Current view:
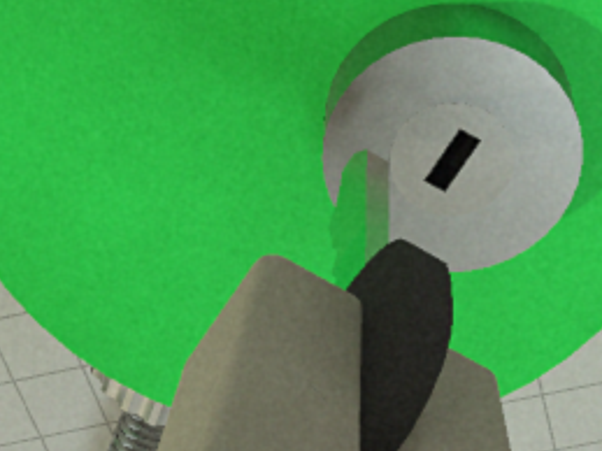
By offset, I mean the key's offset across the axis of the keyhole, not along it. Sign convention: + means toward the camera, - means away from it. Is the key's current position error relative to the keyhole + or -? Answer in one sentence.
The error is +.
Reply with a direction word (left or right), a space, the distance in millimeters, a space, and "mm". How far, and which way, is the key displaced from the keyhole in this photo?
left 9.2 mm
